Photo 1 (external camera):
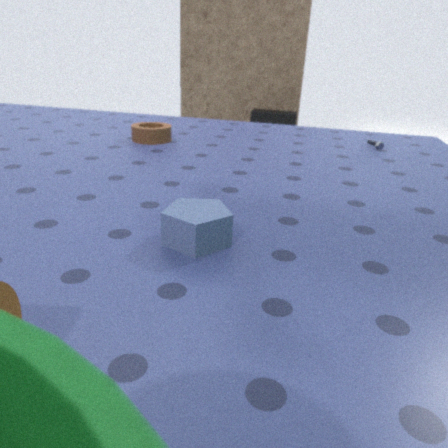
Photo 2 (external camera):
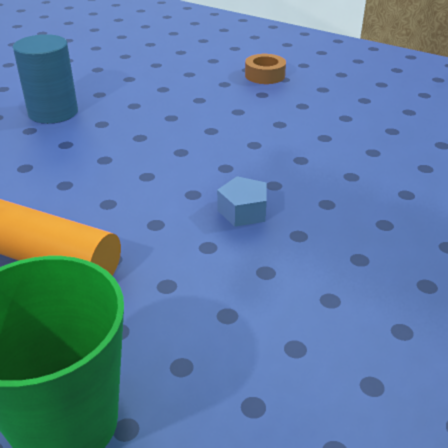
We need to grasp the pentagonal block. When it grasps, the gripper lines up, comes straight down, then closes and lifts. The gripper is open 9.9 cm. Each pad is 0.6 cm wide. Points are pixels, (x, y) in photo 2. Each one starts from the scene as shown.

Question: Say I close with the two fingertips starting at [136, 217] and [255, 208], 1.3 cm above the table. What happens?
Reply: A finger hits the pentagonal block on the way in.

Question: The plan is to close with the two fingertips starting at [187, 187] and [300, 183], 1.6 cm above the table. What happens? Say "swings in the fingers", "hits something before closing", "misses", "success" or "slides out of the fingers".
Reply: slides out of the fingers

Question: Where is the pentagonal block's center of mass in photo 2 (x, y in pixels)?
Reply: [244, 201]

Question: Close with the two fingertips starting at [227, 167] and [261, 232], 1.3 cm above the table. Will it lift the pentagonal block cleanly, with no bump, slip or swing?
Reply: Yes.

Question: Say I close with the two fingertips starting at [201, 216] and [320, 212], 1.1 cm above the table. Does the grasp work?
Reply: No.

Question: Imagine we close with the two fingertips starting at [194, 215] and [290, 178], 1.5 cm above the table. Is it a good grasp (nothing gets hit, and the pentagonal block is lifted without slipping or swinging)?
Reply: Yes.

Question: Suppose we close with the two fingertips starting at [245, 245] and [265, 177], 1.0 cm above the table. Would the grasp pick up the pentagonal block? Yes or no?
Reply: Yes

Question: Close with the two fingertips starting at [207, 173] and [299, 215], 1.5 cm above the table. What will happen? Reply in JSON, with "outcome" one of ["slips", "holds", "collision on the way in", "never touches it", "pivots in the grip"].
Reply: {"outcome": "holds"}

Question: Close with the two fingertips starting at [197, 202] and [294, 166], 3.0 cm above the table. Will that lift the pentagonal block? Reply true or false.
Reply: false

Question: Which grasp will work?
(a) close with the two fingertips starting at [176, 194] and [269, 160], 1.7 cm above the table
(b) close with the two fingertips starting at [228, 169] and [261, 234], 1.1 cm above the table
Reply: (b)

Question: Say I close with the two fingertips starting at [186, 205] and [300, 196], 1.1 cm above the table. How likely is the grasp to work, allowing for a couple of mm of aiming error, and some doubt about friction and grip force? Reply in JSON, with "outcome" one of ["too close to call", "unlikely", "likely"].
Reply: {"outcome": "likely"}
